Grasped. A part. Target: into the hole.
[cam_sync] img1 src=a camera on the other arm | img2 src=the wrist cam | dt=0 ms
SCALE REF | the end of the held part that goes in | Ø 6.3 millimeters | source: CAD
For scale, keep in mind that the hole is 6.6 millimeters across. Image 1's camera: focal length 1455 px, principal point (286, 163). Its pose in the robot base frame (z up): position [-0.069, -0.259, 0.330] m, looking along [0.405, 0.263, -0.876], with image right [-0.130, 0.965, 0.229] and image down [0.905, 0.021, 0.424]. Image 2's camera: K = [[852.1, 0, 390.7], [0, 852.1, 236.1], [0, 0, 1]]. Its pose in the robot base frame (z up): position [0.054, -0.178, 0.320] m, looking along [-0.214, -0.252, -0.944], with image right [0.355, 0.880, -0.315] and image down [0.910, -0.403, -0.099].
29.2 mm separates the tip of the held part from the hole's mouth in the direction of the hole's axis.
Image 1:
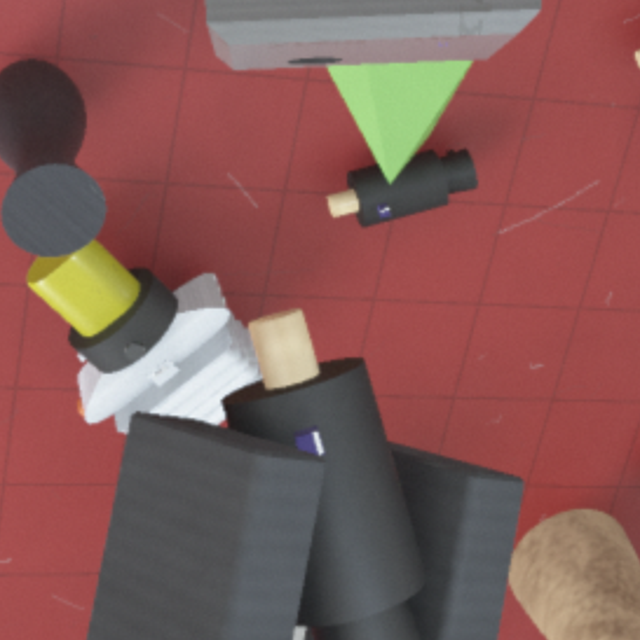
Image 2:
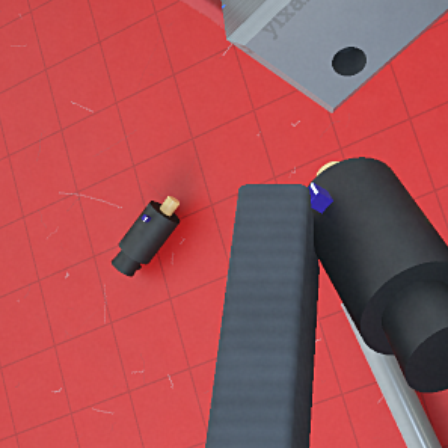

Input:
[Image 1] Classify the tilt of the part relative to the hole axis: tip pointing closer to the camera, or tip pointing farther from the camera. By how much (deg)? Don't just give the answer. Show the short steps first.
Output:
If it were straight, the part would be seen about 93° from end-on
It's seen about 96° from end-on
Its rear end leans 96 - 93 = 3° farther from the camera, so its tip points closer to the camera
Answer: Closer, 3°
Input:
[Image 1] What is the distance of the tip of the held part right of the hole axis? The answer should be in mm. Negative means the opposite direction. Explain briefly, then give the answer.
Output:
Tip at (274, 316), hole at (314, 61)
Gap along the axis ≈ 29.2 mm
Pushed straight in, it lands at (263, 57)
Its miss has a component of 50.8 px left
Scale that way ≈ 8.73 px/mm
Offset = 50.8 / 8.73 = 5.8 mm
Answer: -5.8
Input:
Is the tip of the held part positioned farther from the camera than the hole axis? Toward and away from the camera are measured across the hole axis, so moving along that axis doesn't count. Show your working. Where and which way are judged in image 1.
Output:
Image 1: tip at (274, 316), hole at (314, 61)
Image 2: tip at (332, 176), hole at (349, 61)
Let g be the gap along the axis, d the offset away from image 1's camera, and s the offset to the right in image 1
s ≈ -5.8 mm
In image 1 it looks 28.3 mm out along the axis: 0.99 g + 0.12 d = 28.3
In image 2 it looks 16.7 mm out along the axis: 0.61 g + 0.67 d - 0.42 s = 16.7
Solving: g = 29.2 mm, d = -5.3 mm
Answer: No
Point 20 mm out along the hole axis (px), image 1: (322, 232)
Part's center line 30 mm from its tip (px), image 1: (347, 573)
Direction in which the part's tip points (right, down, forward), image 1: [-0.27, -0.96, 0.00]
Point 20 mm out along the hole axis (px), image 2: (369, 132)
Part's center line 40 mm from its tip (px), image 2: (441, 347)
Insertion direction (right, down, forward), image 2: [-0.20, -0.73, 0.65]
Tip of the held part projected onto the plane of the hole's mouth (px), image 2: (307, 67)
